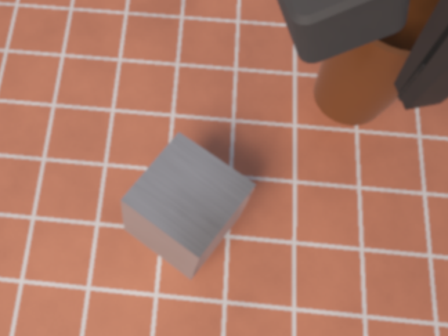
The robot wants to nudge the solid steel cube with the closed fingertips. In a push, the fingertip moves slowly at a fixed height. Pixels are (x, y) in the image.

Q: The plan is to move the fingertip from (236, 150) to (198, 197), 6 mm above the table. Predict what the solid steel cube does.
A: It slides along with almost no turn.
